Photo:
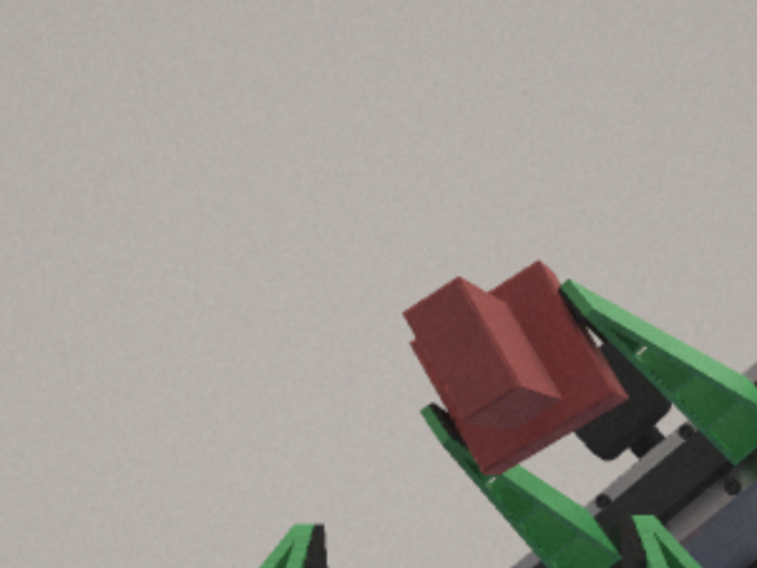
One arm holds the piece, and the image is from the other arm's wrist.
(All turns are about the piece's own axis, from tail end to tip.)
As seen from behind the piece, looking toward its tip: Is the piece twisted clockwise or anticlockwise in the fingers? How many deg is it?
10° anticlockwise
